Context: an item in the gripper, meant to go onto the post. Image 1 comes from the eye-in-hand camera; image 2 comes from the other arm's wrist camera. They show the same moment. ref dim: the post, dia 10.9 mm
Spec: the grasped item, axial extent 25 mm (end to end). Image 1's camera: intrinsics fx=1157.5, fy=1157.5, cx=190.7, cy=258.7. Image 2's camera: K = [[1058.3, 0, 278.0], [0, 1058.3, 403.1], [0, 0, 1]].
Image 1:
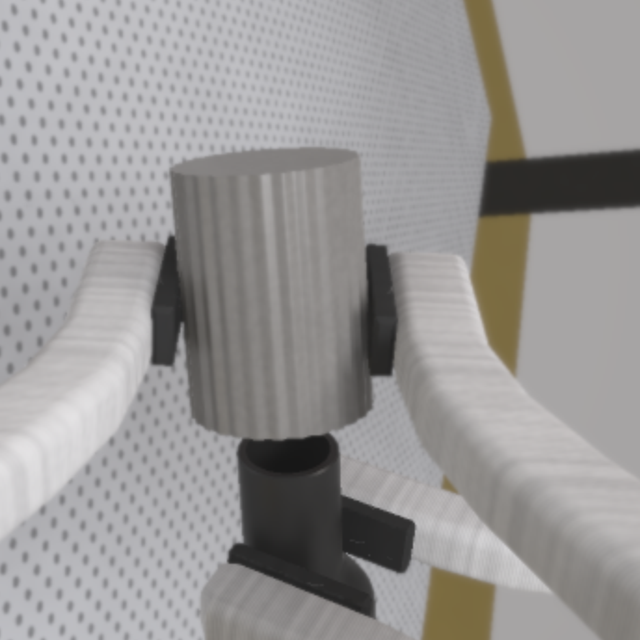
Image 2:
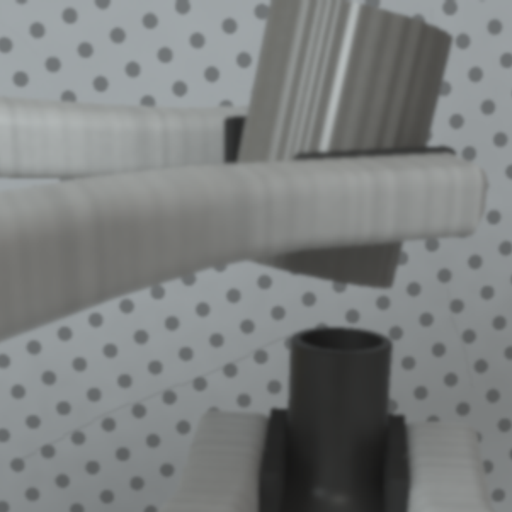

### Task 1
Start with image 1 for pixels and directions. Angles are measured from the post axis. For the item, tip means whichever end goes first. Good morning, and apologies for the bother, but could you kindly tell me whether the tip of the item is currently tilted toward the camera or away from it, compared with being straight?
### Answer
Toward
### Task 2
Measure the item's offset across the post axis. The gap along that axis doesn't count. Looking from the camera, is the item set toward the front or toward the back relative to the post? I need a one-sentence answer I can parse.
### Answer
It is set toward the front.
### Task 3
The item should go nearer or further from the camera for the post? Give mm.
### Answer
Further, 4.3 mm.
